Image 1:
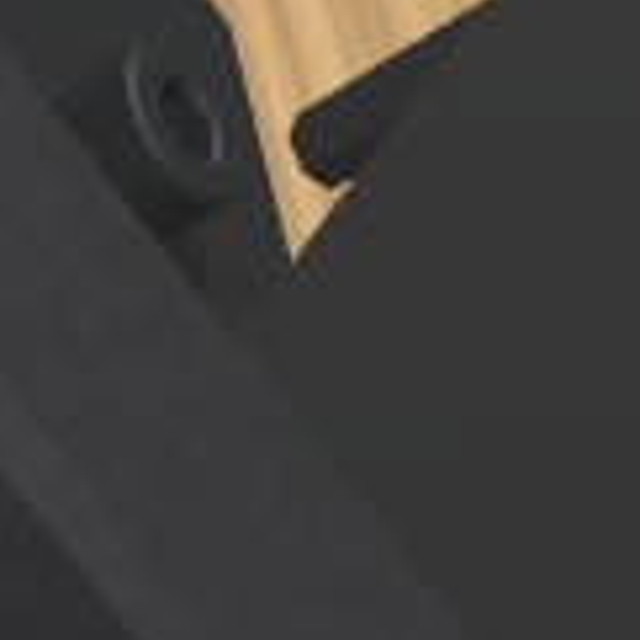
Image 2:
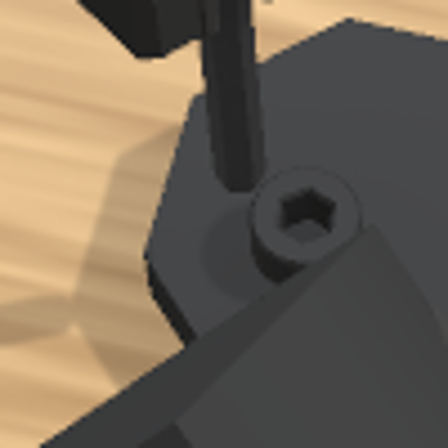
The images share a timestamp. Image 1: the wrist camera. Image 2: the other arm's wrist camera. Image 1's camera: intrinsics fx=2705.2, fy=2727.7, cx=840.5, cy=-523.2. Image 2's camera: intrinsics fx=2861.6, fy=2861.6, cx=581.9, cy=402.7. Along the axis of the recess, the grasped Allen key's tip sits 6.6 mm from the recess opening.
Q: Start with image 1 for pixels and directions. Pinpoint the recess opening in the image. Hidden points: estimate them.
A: (191, 118)

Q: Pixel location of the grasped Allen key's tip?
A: (310, 154)

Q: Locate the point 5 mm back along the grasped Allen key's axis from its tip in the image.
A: (380, 112)

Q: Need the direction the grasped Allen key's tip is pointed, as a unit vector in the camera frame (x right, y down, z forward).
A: [-0.84, 0.52, 0.14]

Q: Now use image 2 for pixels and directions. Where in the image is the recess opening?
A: (305, 215)

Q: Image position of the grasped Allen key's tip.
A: (240, 173)

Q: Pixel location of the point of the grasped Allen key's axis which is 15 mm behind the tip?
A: (232, 94)

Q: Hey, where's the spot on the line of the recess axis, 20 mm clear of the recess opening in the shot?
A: (300, 112)

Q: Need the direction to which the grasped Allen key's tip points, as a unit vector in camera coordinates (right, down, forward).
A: [-0.06, 0.40, 0.91]

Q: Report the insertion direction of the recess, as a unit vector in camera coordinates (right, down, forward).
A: [-0.06, 0.41, 0.91]

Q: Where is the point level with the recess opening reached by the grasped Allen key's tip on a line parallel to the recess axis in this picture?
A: (243, 206)

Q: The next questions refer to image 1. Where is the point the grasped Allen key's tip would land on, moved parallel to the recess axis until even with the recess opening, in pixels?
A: (218, 210)

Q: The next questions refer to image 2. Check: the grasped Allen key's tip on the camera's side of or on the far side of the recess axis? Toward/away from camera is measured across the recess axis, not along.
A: far side

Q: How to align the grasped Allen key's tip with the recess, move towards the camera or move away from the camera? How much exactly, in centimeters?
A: 0.14 cm towards

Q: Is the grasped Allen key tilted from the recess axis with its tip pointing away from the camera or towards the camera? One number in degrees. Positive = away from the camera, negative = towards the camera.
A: 0

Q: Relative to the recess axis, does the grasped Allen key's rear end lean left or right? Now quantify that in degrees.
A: 0°

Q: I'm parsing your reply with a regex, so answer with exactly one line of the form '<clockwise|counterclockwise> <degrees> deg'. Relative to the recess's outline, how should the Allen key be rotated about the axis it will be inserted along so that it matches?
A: counterclockwise 19 deg

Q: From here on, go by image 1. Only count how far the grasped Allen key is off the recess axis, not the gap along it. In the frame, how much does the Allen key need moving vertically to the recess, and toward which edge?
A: 5.4 mm, toward the top edge
